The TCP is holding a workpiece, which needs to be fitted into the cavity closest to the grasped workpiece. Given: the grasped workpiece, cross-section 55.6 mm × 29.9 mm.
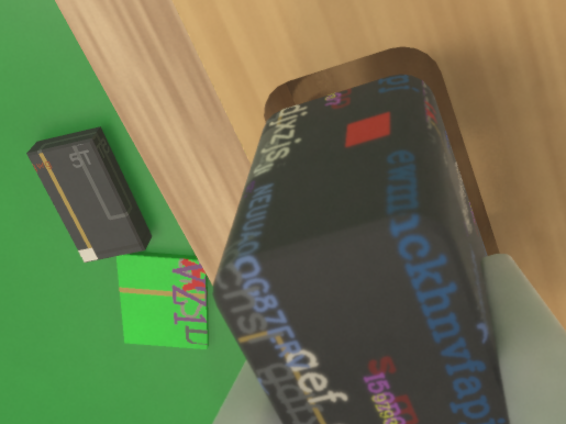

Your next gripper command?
It's lined up and straight, so guide it straight in.
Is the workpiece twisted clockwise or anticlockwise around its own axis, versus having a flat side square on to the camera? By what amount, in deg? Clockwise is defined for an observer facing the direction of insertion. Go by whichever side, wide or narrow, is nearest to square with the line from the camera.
anticlockwise, 18°
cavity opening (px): [391, 201]
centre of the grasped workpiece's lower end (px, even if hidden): [389, 225]
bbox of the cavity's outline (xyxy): [251, 35, 513, 334]
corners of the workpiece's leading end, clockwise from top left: [258, 119], [420, 69], [503, 317], [365, 351]
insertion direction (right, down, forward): [0.03, -0.47, 0.88]
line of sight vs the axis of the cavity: 32°
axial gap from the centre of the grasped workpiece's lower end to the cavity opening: 8.2 mm
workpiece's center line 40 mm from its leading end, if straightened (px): [391, 395]
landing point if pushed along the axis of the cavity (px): [389, 201]
